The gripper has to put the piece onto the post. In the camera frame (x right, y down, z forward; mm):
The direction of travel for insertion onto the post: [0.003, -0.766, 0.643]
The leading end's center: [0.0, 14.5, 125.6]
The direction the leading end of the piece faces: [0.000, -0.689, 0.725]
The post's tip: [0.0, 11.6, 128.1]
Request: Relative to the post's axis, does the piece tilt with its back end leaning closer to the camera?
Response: Yes

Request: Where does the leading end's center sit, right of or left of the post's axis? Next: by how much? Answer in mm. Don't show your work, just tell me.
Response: 0.0 mm

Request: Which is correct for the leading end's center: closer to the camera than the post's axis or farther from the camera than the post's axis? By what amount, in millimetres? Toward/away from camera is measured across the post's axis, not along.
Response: 0.0 mm
